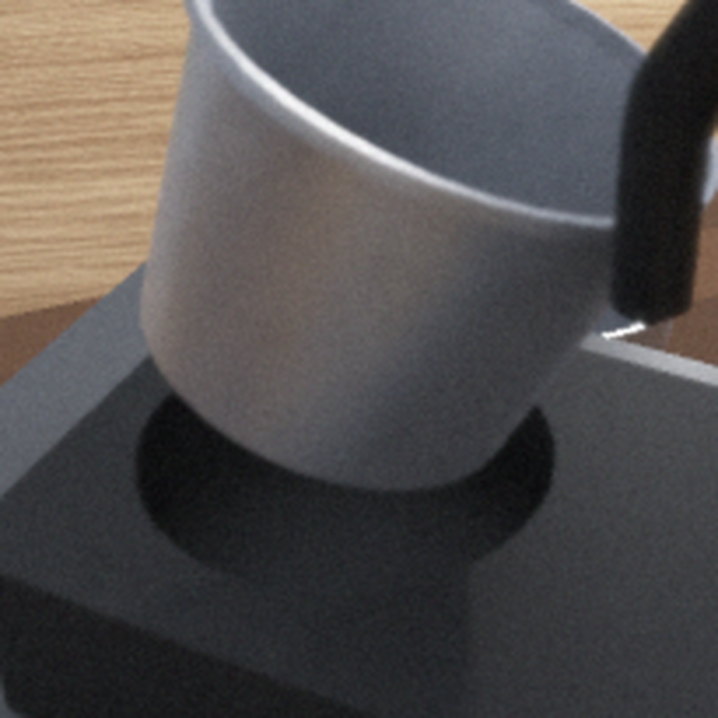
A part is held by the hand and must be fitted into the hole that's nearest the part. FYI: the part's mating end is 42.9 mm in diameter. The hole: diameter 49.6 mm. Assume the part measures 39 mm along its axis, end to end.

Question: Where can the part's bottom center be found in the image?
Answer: x=329, y=350

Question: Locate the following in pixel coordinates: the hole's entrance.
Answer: x=344, y=448

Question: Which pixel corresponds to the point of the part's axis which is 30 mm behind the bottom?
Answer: x=431, y=124

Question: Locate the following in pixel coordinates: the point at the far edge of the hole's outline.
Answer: x=338, y=330

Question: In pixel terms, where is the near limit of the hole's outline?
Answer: x=351, y=593

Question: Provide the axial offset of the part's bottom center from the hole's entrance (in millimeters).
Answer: 16.4 mm

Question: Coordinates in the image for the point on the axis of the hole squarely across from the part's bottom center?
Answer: x=339, y=332

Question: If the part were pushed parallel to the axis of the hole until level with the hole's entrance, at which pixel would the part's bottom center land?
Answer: x=334, y=466

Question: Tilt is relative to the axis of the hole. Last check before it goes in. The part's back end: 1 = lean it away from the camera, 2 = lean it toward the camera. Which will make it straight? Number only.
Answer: 1

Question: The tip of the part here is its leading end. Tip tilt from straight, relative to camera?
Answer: 3.1° away from the camera.

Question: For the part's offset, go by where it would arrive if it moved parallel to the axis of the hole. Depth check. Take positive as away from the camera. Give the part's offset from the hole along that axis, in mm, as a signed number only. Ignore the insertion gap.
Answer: -3.3

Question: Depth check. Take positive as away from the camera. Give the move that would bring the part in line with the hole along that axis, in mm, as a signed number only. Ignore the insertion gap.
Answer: +3.3
